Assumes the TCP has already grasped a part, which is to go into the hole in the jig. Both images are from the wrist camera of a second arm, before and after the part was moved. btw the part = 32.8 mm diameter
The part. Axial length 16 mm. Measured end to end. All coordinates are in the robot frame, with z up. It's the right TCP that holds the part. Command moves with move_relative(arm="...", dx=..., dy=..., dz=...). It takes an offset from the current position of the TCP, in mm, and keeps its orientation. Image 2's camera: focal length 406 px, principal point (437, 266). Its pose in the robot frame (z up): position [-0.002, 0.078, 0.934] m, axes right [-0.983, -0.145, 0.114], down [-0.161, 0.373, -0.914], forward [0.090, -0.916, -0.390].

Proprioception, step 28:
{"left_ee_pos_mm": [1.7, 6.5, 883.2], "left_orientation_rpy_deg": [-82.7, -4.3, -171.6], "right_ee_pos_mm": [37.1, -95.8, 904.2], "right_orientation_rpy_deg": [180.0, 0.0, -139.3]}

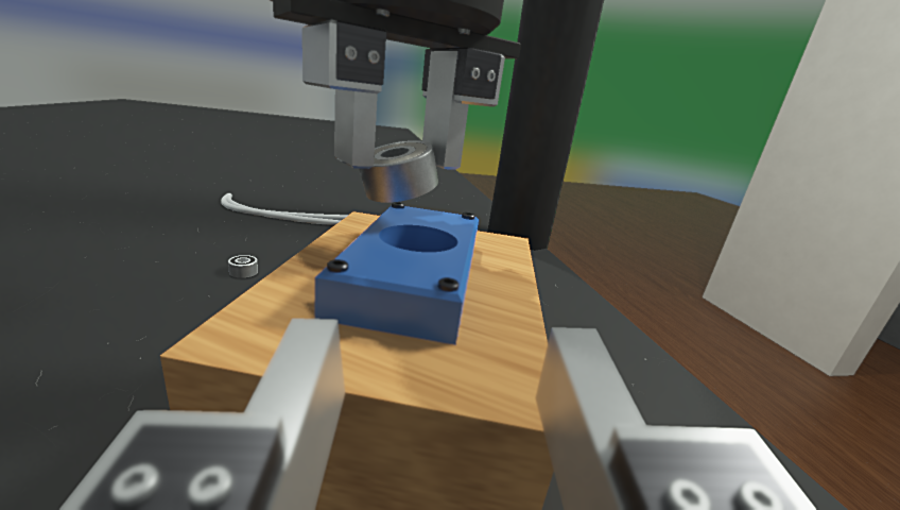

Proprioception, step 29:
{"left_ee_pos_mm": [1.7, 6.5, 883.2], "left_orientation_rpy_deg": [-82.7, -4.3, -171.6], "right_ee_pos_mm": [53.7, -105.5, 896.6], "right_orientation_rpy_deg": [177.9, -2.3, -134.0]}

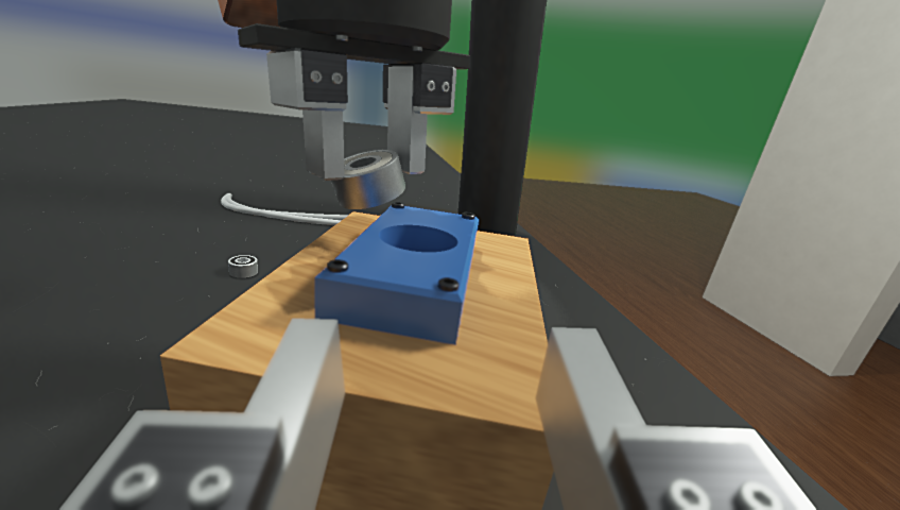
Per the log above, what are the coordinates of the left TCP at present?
[1.7, 6.5, 883.2]
